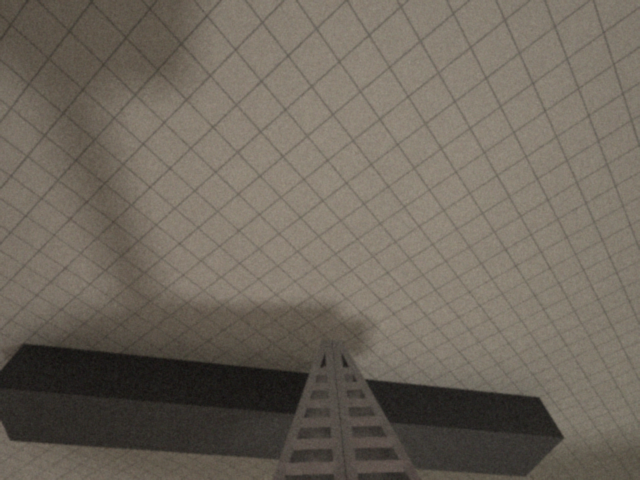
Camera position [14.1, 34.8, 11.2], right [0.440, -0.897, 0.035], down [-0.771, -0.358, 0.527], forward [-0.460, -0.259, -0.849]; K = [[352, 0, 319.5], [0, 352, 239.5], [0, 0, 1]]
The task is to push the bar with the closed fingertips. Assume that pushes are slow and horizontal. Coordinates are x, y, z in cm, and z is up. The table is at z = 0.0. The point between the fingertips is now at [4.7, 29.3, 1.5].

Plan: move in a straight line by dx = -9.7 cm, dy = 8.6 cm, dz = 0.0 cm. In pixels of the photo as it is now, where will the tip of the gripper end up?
[70, 424]

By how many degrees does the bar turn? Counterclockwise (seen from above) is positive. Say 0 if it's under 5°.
13

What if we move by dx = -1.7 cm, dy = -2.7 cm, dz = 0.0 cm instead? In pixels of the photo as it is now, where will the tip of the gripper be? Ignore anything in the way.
[368, 385]

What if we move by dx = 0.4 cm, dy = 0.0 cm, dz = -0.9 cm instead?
[334, 321]
